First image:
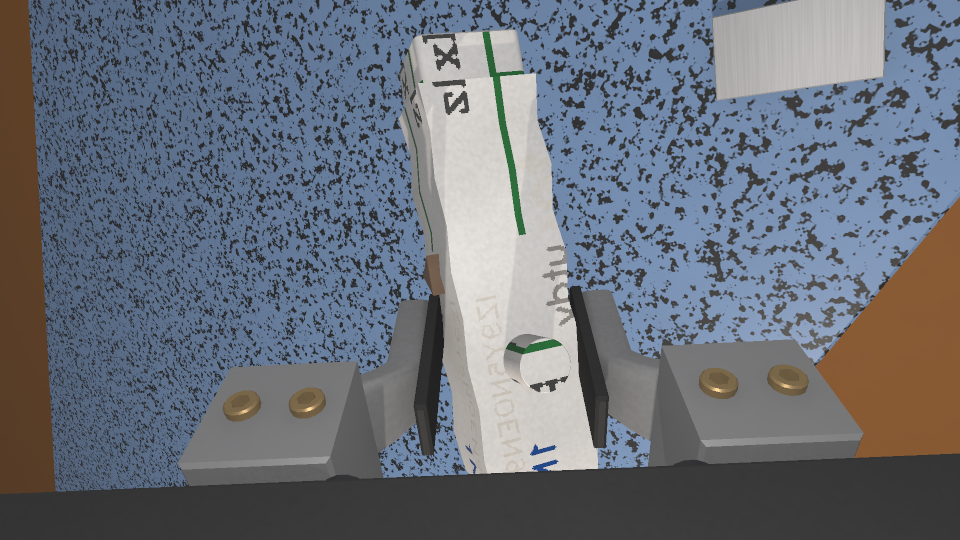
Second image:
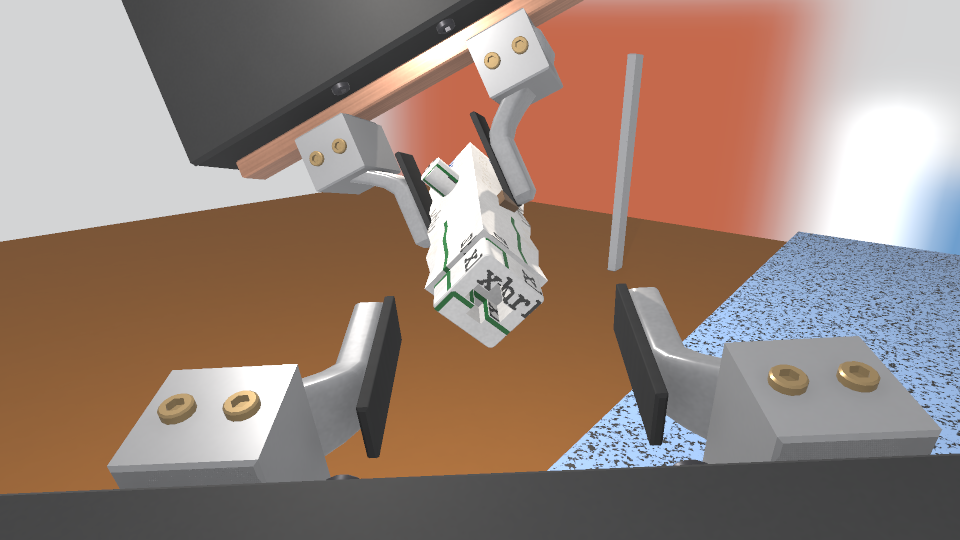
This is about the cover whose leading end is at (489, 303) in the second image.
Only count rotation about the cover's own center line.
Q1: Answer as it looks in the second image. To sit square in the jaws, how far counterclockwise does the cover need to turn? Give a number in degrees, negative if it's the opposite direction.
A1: -19
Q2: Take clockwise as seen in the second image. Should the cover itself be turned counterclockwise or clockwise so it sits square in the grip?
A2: Clockwise
